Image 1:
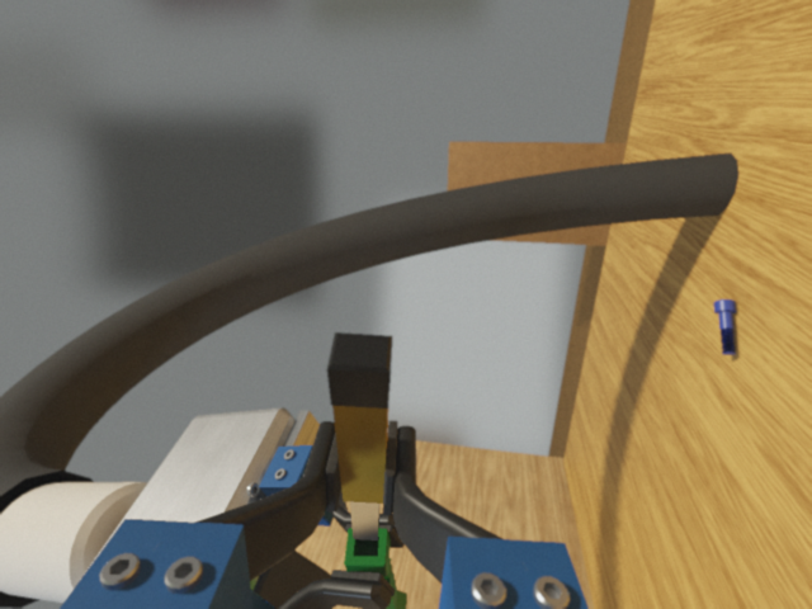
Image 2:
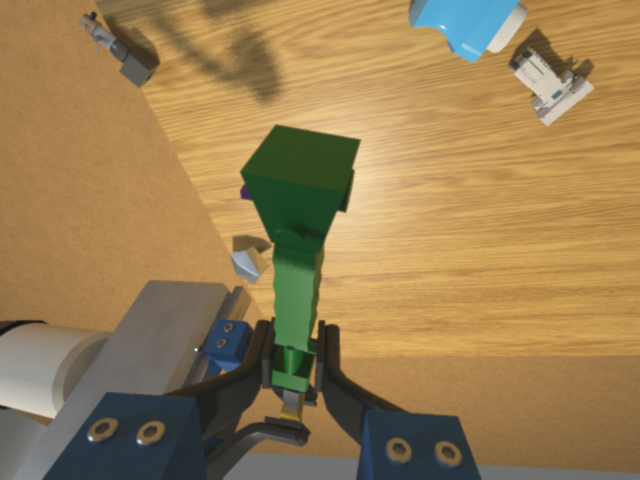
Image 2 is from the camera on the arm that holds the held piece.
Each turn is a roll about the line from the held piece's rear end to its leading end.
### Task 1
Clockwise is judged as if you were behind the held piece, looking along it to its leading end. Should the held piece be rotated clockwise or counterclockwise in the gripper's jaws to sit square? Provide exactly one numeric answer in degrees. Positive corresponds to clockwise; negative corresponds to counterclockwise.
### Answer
-10
